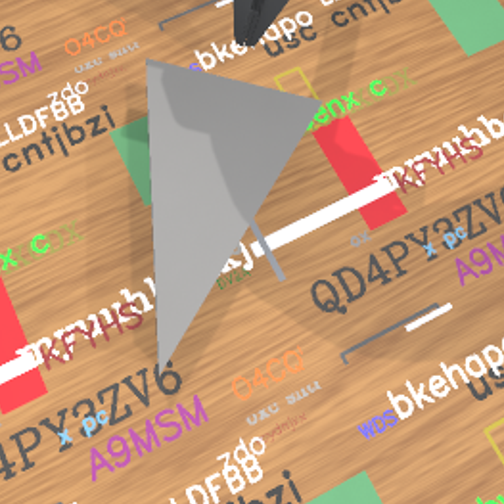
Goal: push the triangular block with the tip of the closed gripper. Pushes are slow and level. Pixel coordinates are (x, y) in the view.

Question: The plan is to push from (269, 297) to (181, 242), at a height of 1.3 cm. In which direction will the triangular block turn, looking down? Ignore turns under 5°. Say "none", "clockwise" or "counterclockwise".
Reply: clockwise
